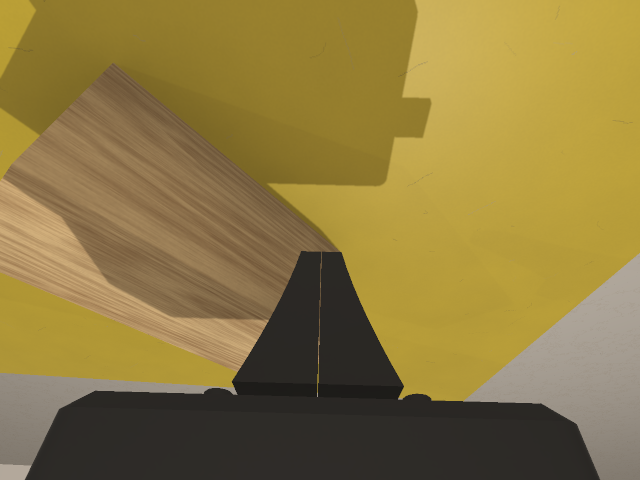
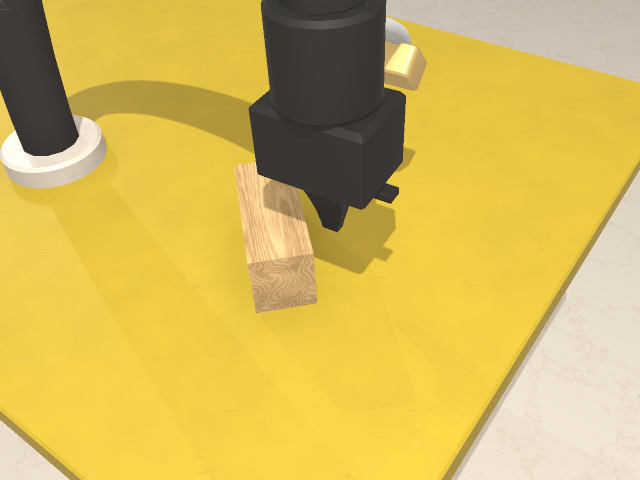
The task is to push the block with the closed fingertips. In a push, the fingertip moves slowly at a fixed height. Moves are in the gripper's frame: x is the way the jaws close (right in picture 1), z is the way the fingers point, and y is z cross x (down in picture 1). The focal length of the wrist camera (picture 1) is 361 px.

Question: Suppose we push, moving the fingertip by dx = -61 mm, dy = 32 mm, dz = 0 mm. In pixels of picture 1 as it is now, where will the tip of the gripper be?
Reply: (157, 308)

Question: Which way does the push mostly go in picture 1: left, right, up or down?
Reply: left

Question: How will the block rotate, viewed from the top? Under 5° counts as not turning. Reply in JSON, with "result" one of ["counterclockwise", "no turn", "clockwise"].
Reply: {"result": "clockwise"}

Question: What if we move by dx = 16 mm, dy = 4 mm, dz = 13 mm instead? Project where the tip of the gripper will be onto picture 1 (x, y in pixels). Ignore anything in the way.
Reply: (369, 237)

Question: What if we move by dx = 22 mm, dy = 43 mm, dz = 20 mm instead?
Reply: (372, 286)
